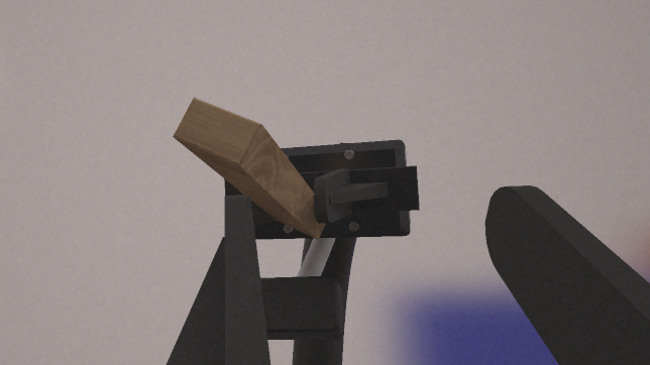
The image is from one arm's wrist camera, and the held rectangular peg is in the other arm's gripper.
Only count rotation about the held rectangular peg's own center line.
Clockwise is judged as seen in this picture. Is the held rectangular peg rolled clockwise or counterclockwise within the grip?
Clockwise
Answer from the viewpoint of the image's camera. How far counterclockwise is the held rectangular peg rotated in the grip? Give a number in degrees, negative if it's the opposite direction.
-26
